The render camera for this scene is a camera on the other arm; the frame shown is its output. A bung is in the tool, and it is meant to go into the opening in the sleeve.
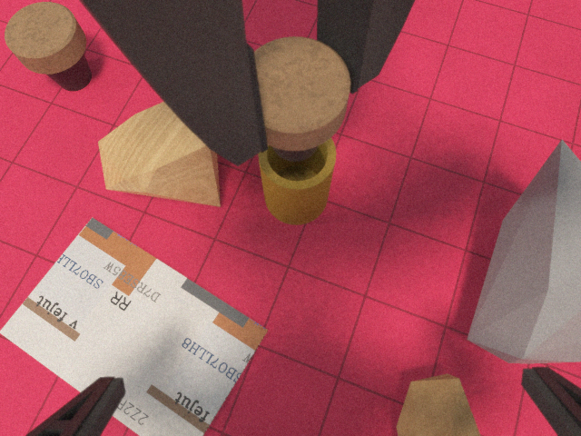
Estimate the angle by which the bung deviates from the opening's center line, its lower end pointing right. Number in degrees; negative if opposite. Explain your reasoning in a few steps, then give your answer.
Lower end at [295, 139]
30 mm back along its center line: [294, 84]
If it were straight, that would be at [296, 80]
The difference has a component of 1.8 px left
At about 3.94 px/mm, that's 1.8 / 3.94 = 0.5 mm
Its upper end leans asin(0.5 / 30) = 1° that way, so its lower end points right
Answer: 1
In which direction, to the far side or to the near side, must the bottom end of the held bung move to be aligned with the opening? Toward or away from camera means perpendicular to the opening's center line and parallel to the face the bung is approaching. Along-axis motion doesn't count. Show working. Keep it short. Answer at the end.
Lower end at [295, 139], opening at [297, 153]
Gap along the axis ≈ 10.7 mm
Pushed straight in, it lands at [295, 155]
Its miss has a component of 2.0 px to the near side
Scale that way ≈ 2.63 px/mm
Offset = 2.0 / 2.63 = 0.8 mm
Answer: Far side
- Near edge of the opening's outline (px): [296, 181]
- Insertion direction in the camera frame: [0.00, 0.33, 0.94]
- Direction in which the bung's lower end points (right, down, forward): [0.02, 0.30, 0.95]
